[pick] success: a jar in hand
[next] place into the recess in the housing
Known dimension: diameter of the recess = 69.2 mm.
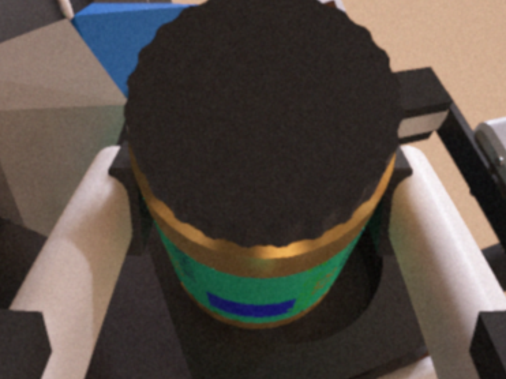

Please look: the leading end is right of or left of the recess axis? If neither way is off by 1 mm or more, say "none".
left

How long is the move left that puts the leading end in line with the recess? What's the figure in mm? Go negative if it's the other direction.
-13.4

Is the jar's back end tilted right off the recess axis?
yes

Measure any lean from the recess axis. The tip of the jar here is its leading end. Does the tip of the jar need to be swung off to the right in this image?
Yes.

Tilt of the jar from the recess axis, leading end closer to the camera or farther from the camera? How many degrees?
6° farther

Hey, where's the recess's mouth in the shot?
(292, 254)

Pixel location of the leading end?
(256, 247)

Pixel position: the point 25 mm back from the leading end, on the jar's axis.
(257, 224)

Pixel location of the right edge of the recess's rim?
(383, 258)

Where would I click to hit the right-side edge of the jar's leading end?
(334, 251)

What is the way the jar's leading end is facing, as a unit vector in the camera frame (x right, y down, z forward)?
[-0.02, 0.37, 0.93]

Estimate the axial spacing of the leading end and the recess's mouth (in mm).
6.3

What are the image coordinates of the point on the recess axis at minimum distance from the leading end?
(293, 247)

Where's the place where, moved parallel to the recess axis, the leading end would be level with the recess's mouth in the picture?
(256, 253)
